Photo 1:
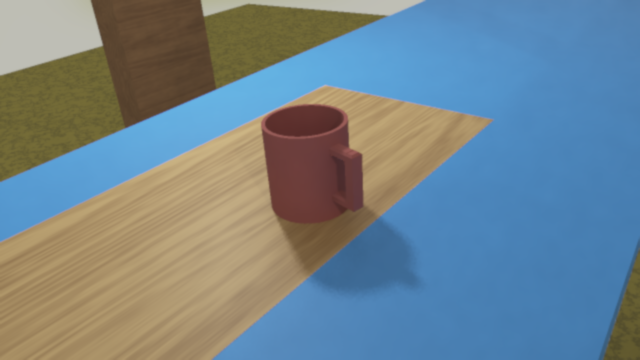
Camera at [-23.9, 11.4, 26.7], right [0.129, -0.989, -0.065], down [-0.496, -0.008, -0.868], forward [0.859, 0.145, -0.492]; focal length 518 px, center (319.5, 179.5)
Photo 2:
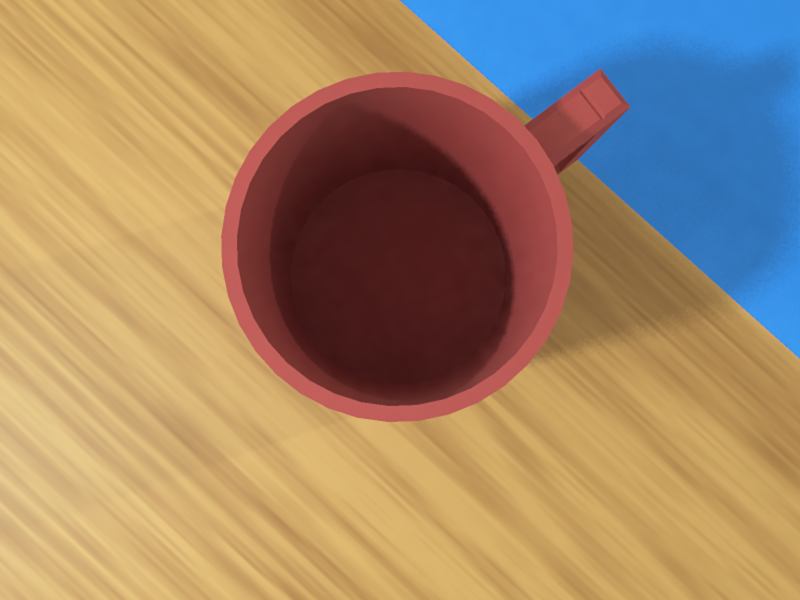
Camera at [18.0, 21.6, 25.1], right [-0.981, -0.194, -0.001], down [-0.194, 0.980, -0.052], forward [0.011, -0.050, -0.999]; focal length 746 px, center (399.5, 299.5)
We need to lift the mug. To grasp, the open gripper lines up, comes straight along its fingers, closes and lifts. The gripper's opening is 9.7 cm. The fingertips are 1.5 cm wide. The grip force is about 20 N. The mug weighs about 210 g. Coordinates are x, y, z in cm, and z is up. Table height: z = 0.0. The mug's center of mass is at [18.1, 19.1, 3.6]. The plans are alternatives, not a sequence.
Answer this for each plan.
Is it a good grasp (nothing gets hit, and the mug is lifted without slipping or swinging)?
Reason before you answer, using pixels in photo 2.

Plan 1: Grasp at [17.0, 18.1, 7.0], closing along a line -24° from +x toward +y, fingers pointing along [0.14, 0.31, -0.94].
Open fingertips: [305, 94] and [630, 322]
Their height above the table: 7.0 cm
Way in: clear.
The fingers overlap it by 1.9 cm from their tips.
Width at the pads: 7.2 cm
Once gripped, the pads press on it about 20° from head-on.
Weight: about 210 g
Center of mass: [414, 253]
The pads can hold that.
Answer: Yes

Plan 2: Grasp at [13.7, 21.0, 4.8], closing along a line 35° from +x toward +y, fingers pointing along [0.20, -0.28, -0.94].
Open fingertips: [398, 423] and [723, 278]
Their height above the table: 4.8 cm
Way in: a finger hits the mug at [386, 405].
Answer: No

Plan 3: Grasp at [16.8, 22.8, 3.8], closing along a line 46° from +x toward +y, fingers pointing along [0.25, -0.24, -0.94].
Open fingertips: [295, 486] and [574, 291]
Their height above the table: 3.8 cm
Way in: clear.
The fingers overlap it by 3.3 cm from their tips.
They only catch its edge, so the first finger pushes it aside.
Answer: No

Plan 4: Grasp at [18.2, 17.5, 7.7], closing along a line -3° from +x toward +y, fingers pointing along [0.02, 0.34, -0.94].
Open fingertips: [226, 120] and [626, 217]
Their height above the table: 7.7 cm
Way in: clear.
The fingers overlap it by 1.2 cm from their tips.
Width at the pads: 7.2 cm
Once gripped, the pads press on it about 20° from head-on.
Weight: about 210 g
Center of mass: [414, 253]
The pads can hold that.
Answer: Yes

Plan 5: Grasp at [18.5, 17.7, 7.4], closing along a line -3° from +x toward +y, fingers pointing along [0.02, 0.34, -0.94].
Open fingertips: [217, 127] and [611, 223]
Their height above the table: 7.4 cm
Way in: clear.
The fingers overlap it by 1.5 cm from their tips.
Width at the pads: 7.3 cm
Once gripped, the pads press on it about 20° from head-on.
Weight: about 210 g
Center of mass: [414, 253]
The pads can hold that.
Answer: Yes

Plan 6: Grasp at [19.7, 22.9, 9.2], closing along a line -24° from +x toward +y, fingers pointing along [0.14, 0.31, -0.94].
Open fingertips: [128, 253] and [499, 518]
Their height above the table: 9.2 cm
Way in: clear.
Between the pads: nothing. They close 0.4 cm short of it.
Answer: No
